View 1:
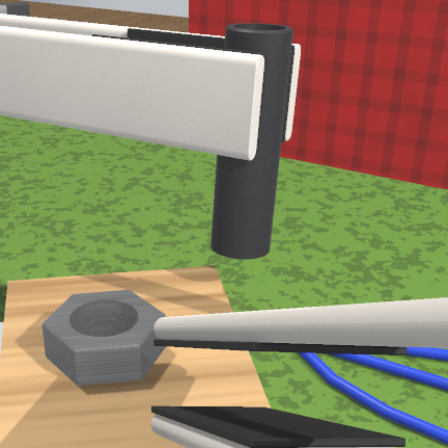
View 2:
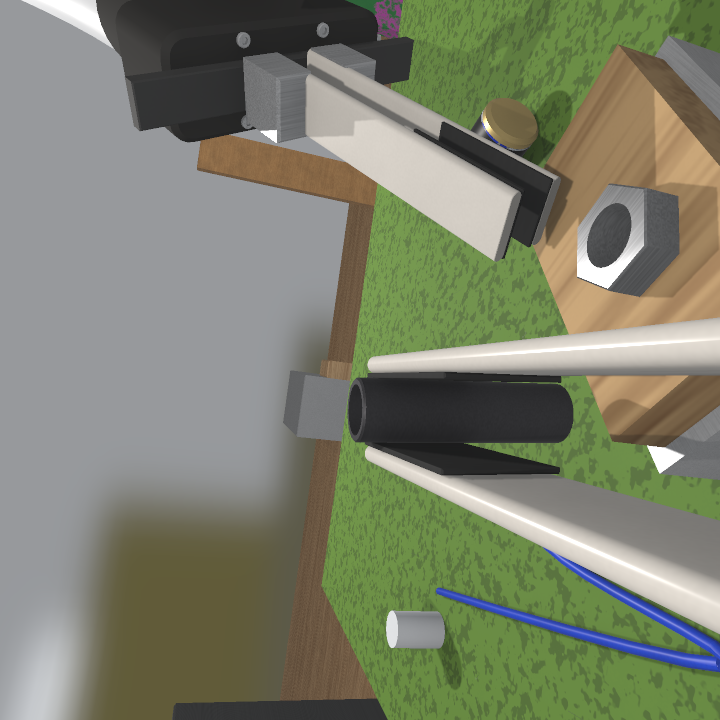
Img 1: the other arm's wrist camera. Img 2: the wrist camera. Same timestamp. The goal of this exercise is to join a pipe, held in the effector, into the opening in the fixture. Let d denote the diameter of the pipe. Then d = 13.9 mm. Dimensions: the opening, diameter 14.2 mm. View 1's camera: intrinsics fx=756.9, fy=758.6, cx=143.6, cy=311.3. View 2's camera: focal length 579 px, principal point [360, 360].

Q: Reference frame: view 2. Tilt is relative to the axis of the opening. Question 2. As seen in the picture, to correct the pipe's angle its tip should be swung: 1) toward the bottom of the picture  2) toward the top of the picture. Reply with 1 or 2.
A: 1

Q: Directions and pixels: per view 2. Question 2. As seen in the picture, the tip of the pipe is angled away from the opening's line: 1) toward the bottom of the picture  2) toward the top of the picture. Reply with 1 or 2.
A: 2

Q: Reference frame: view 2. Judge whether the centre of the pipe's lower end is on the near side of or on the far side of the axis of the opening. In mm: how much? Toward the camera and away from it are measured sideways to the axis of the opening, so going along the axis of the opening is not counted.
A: far side, 3.7 mm

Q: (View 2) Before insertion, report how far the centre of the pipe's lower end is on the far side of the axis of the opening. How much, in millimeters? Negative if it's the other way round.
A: 3.7
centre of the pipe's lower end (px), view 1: [240, 247]
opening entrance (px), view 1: [103, 317]
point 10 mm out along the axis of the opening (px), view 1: [101, 274]
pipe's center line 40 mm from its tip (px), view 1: [255, 71]
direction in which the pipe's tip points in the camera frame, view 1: [-0.02, 0.89, 0.46]
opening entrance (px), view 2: [607, 235]
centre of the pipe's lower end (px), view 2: [555, 413]
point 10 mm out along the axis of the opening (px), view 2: [569, 226]
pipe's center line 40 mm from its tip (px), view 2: [394, 410]
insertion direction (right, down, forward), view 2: [0.95, 0.13, 0.27]
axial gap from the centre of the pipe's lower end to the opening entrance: 0.8 mm
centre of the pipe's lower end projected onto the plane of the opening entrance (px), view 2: [558, 413]
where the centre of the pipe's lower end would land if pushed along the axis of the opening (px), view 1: [239, 250]

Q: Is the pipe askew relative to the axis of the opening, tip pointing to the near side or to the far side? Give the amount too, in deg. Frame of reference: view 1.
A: near side, 4.6 degrees

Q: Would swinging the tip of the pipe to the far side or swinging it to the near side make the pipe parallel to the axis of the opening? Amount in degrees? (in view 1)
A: far side, 4.6 degrees
